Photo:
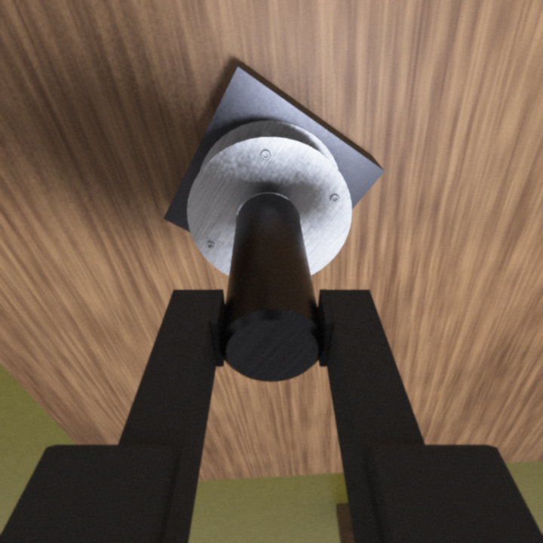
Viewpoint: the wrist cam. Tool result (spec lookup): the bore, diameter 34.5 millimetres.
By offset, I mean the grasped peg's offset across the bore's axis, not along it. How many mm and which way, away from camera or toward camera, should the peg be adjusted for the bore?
8 mm away from the camera.
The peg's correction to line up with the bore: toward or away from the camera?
Away
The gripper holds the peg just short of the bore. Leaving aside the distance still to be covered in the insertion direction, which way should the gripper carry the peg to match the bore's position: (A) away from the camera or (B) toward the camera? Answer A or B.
A
